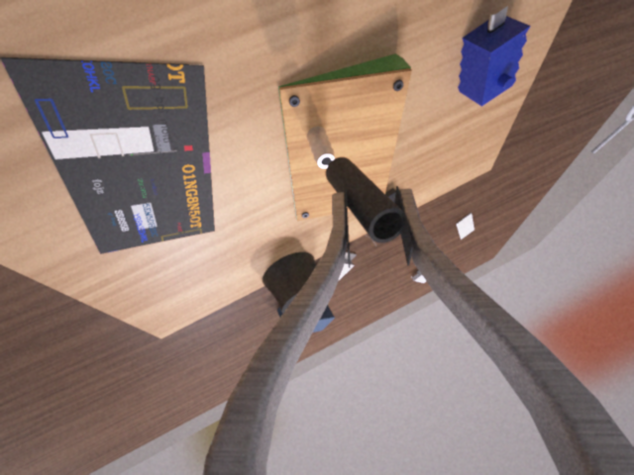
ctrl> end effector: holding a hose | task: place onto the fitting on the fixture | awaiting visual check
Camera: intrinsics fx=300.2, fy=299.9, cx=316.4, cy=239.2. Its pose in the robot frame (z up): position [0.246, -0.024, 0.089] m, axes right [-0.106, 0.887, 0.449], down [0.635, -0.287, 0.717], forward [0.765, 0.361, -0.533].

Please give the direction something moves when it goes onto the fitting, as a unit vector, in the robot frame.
[-0.04, 0.24, -0.97]

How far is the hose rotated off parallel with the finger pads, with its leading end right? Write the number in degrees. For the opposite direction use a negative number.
-19

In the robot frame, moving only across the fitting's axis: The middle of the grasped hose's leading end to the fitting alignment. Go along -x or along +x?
+x

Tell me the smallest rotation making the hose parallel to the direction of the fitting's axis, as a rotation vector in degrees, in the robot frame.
[2, 17, 4]

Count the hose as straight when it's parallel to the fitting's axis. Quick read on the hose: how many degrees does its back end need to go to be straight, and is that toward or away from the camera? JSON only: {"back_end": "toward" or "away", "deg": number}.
{"back_end": "away", "deg": 15}

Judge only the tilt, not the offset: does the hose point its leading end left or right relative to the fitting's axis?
left

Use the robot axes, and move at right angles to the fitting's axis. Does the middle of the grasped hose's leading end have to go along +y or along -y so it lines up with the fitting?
-y
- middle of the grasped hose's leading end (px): (339, 171)
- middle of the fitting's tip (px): (326, 161)
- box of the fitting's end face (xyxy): [317, 154, 334, 168]
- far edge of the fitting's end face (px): (328, 167)
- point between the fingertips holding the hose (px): (370, 197)
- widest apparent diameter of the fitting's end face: 17 px
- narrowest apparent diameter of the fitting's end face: 13 px
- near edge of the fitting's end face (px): (323, 155)
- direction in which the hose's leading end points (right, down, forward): [-0.28, -0.56, 0.78]
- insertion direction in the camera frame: [-0.22, -0.79, 0.58]
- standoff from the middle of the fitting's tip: 8.1 mm
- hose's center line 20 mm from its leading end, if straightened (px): (352, 204)
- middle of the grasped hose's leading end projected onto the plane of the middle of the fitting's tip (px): (334, 159)
